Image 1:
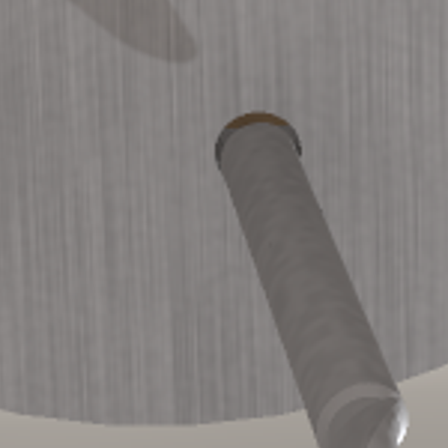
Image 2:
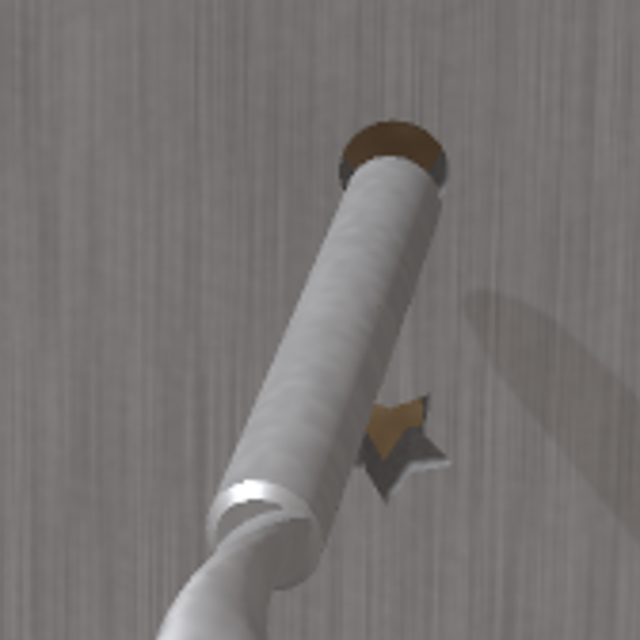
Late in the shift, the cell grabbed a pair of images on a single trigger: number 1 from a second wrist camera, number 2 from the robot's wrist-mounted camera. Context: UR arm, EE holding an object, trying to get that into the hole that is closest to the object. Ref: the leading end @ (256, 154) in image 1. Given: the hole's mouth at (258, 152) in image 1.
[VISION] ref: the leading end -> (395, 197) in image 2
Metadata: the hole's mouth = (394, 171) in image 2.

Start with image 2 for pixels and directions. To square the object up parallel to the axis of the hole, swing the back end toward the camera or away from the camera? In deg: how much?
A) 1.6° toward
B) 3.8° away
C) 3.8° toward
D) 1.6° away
D
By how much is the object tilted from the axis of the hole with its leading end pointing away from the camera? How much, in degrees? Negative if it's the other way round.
1.6
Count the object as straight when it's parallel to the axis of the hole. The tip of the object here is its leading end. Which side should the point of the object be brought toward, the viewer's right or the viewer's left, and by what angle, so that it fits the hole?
The viewer's left, 11.3°
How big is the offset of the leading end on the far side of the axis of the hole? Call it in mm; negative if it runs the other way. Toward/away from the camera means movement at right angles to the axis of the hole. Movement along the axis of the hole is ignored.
0.6
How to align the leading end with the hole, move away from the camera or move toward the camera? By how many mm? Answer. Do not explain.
toward, 0.6 mm
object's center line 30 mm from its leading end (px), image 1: (365, 436)
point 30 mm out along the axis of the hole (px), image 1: (237, 437)
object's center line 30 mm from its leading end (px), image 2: (259, 549)
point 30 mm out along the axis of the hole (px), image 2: (421, 535)
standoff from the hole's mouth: 1.5 mm
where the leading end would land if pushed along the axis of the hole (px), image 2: (394, 182)
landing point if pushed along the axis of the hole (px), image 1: (257, 143)
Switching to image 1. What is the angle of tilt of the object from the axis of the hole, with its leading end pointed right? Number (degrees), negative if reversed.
-11.4
